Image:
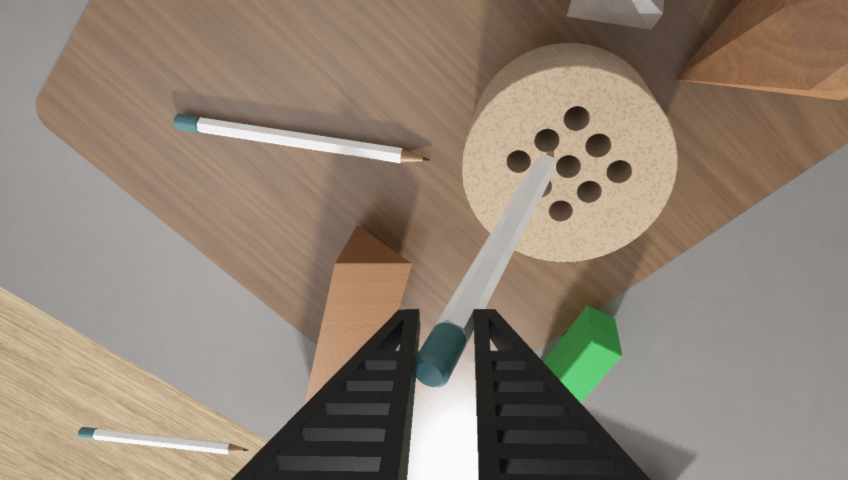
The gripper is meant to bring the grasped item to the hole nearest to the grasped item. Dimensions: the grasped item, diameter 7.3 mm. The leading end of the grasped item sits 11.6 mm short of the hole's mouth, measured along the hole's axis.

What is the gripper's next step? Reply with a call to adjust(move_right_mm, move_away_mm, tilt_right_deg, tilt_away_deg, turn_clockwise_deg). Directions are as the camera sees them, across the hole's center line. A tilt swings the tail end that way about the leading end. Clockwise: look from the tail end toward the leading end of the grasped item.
adjust(-1.9, 0.0, 12, 2, 0)
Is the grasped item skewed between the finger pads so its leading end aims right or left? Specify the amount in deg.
right, 18°
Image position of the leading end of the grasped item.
(552, 151)
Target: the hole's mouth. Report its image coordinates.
(546, 140)
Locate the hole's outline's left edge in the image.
(534, 141)
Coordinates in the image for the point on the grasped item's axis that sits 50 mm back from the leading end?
(520, 208)
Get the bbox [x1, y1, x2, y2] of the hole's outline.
[534, 128, 559, 152]
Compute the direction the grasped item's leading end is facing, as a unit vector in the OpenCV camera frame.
[0.36, -0.44, 0.82]
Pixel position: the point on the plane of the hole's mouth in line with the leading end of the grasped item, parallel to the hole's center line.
(552, 140)
